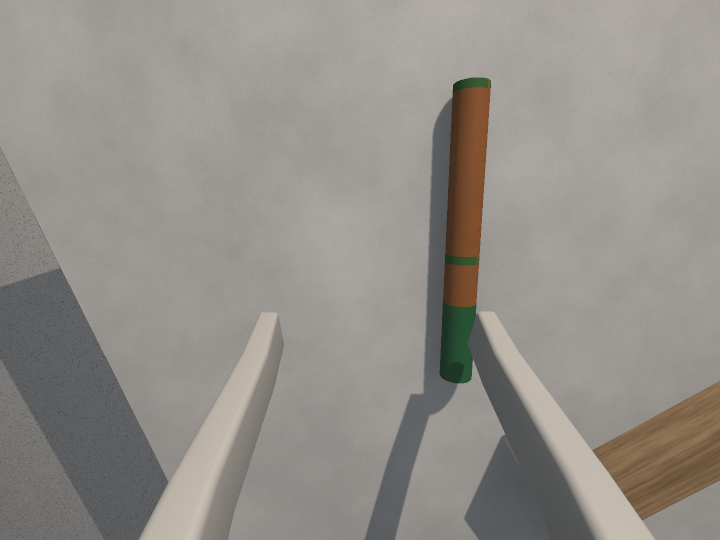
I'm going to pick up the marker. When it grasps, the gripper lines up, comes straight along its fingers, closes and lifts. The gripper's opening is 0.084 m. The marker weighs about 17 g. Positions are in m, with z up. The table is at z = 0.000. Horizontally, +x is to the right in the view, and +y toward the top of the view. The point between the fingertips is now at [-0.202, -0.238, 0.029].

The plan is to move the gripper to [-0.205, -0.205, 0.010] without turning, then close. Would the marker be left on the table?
Yes.

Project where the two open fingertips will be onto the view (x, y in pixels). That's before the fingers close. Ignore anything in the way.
[281, 250] and [458, 250]

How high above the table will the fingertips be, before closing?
0.010 m
